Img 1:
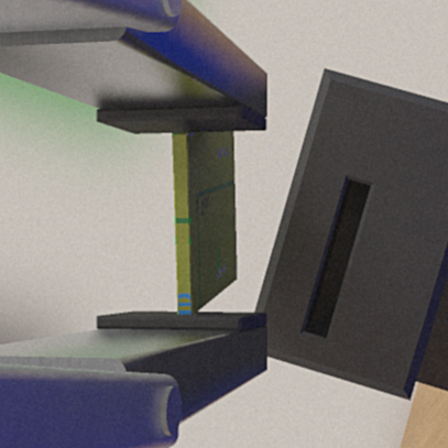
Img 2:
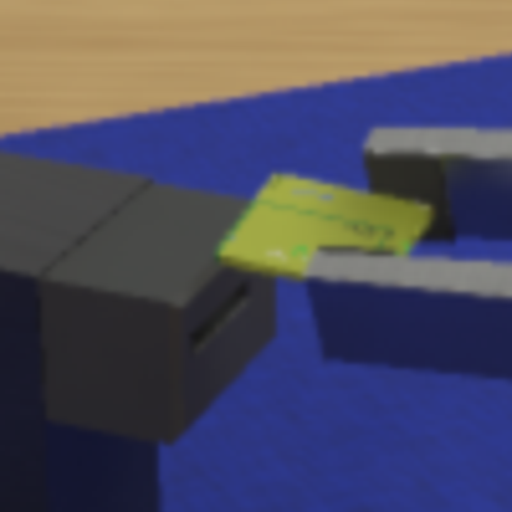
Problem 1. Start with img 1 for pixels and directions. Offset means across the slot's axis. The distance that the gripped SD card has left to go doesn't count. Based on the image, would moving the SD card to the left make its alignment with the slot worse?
Yes
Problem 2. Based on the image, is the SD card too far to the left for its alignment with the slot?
Yes
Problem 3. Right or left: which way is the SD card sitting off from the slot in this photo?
left
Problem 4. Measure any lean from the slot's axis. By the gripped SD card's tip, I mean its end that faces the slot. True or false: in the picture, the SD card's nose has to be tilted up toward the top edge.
False
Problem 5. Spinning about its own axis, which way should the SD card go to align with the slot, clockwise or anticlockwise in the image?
It should go clockwise.
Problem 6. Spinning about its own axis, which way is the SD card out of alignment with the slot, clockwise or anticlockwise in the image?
It's out anticlockwise.
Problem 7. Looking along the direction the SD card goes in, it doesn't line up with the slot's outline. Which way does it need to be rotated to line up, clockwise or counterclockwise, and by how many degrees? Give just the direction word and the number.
clockwise 16
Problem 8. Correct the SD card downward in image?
Yes
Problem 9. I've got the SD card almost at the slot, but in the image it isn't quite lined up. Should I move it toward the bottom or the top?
bottom
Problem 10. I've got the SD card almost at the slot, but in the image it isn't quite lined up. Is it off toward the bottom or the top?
top
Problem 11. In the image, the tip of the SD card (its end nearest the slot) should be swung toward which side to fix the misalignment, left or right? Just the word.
left
